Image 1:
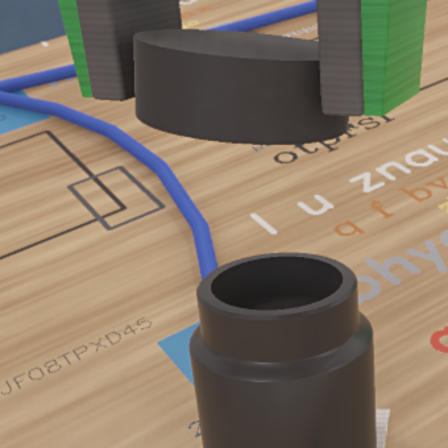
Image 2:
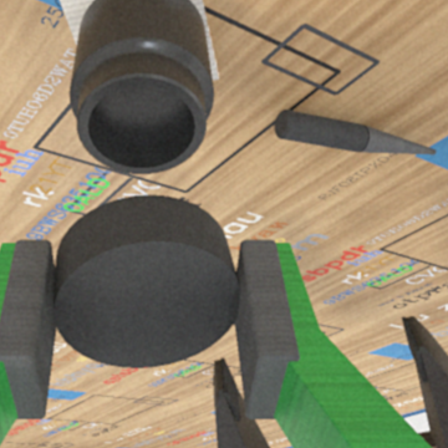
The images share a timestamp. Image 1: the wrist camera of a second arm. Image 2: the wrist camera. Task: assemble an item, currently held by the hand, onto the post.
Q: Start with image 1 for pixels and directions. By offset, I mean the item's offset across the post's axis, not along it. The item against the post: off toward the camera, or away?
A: toward the camera

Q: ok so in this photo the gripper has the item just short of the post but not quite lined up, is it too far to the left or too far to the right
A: too far to the left

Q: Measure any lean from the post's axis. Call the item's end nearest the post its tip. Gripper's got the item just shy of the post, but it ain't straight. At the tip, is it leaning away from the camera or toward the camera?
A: Toward

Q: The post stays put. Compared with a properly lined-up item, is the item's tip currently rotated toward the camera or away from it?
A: The tip is rotated 2° toward the camera.

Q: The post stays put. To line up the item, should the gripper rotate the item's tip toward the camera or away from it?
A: Rotate the tip 2° away from the camera.

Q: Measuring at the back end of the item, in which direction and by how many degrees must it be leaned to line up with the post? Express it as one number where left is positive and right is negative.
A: +7°
